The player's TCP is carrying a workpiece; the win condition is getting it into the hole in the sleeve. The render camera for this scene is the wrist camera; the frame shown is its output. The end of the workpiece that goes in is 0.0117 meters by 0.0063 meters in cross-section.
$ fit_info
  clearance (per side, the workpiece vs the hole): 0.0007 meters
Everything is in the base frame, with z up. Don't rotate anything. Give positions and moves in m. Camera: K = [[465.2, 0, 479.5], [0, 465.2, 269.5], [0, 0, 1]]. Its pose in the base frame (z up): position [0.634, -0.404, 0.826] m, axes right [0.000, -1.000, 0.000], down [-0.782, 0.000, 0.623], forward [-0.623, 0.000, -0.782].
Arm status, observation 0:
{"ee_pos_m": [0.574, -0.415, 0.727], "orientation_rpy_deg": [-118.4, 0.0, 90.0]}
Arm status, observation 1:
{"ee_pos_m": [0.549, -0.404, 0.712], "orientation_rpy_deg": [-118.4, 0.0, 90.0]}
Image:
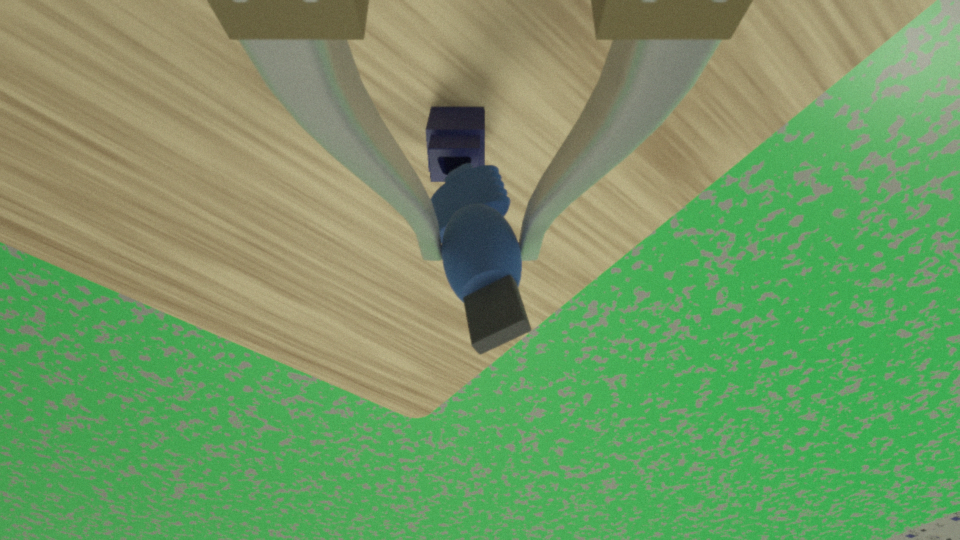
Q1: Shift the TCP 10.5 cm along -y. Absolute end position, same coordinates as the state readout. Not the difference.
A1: [0.549, -0.509, 0.712]

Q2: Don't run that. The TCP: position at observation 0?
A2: [0.574, -0.415, 0.727]
